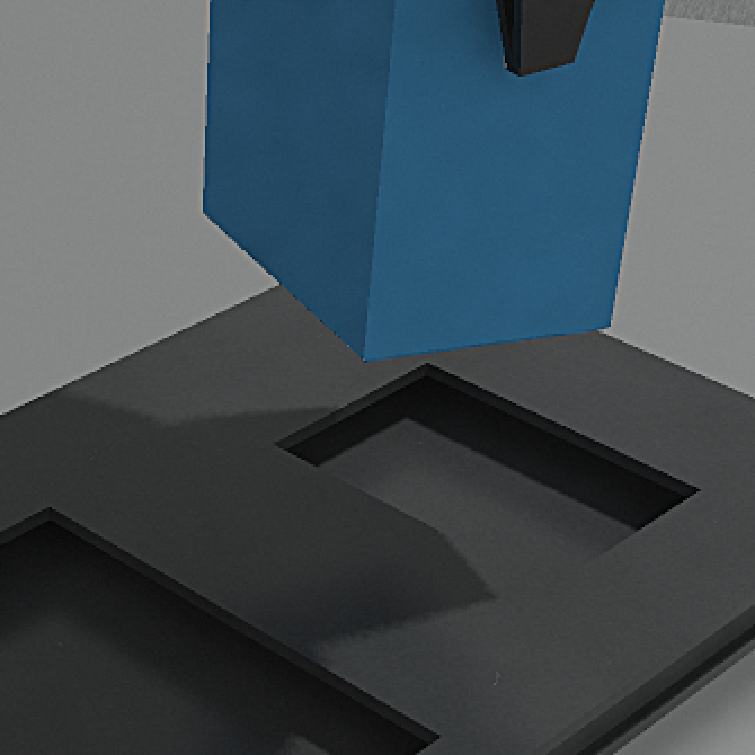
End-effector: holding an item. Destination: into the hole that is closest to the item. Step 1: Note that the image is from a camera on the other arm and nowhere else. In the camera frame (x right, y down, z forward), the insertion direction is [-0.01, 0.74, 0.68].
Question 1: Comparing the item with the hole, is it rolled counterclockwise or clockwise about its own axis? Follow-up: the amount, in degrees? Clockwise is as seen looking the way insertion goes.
clockwise, 23 degrees

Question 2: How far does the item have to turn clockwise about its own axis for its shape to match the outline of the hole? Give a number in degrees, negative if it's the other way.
-23

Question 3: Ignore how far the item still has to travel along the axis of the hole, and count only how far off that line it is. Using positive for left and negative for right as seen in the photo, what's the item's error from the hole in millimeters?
+15.4 mm

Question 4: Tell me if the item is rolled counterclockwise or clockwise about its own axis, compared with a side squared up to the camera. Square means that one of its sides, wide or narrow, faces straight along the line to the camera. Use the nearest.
counterclockwise

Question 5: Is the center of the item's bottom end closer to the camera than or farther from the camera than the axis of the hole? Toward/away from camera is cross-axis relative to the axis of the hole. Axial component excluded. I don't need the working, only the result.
closer

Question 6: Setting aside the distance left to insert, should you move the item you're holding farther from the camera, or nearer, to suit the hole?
Farther

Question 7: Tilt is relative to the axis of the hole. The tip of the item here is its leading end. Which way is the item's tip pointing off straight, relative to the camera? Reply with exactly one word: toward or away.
toward

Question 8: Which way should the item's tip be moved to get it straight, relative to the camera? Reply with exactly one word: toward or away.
away

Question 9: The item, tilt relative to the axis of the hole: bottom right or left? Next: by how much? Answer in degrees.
left, 1 degree
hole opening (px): (484, 466)
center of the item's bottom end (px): (396, 272)
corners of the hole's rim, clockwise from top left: (272, 444), (427, 362), (701, 489), (550, 588)
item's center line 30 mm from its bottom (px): (417, 48)
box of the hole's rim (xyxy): [272, 362, 701, 588]
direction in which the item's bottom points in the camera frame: [-0.04, 0.79, 0.61]

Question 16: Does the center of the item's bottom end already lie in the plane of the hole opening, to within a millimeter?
no
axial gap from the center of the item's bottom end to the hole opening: 36.6 mm
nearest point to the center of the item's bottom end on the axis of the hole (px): (508, 243)
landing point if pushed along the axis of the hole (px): (379, 497)
